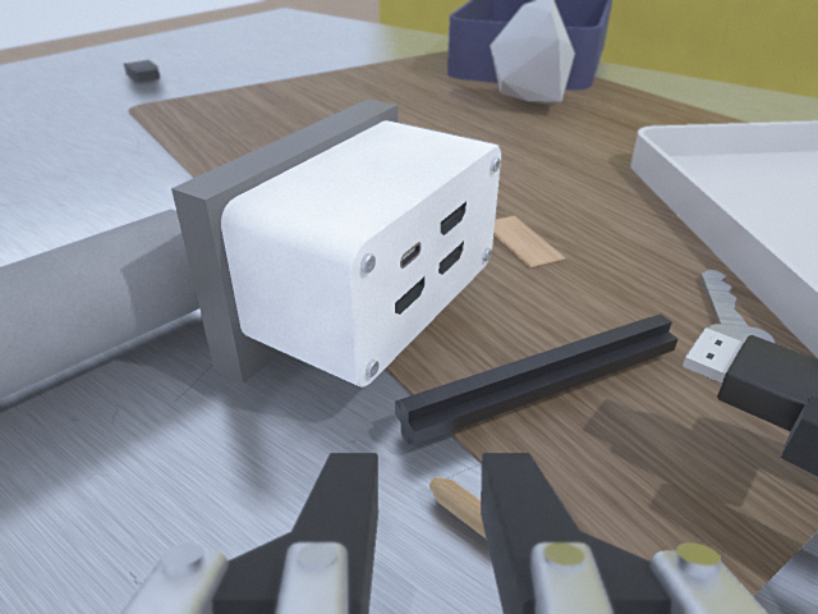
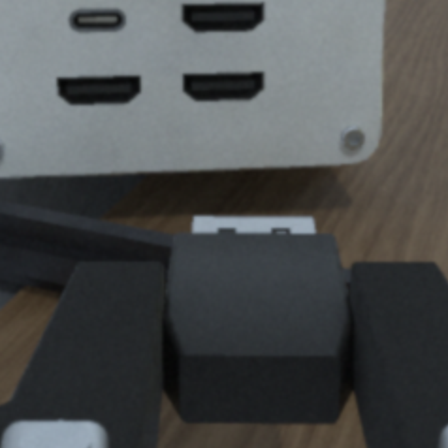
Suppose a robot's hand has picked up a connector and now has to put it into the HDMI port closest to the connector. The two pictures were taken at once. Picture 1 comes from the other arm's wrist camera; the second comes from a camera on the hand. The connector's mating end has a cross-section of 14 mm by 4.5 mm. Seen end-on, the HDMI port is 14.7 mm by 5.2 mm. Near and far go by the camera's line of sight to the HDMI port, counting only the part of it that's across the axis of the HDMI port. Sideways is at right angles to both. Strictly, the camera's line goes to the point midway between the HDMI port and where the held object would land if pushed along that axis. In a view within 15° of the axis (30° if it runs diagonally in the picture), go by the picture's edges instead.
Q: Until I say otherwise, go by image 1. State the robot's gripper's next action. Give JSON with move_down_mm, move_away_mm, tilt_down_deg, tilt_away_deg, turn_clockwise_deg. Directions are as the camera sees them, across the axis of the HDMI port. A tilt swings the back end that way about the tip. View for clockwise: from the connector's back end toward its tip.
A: {"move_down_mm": -2.9, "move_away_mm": 3.1, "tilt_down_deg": -4, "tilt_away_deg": 6, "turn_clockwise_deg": 0}
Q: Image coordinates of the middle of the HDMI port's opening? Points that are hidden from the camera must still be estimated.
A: (451, 259)
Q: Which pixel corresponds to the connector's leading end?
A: (692, 349)
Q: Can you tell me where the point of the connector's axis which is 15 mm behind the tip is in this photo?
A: (761, 377)
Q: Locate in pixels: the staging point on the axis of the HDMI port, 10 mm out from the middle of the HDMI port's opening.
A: (483, 269)
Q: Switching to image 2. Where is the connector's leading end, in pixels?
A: (253, 234)
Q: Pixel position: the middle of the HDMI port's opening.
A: (223, 86)
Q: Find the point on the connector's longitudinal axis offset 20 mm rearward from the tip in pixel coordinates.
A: (256, 312)
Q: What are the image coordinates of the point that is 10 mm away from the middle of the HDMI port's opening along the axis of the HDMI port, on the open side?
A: (230, 101)
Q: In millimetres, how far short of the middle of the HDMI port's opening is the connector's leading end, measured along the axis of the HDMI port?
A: 67 mm
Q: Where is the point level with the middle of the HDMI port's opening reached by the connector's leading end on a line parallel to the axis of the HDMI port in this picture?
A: (200, 91)
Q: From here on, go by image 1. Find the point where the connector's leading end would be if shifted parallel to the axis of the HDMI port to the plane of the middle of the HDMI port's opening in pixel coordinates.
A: (444, 268)
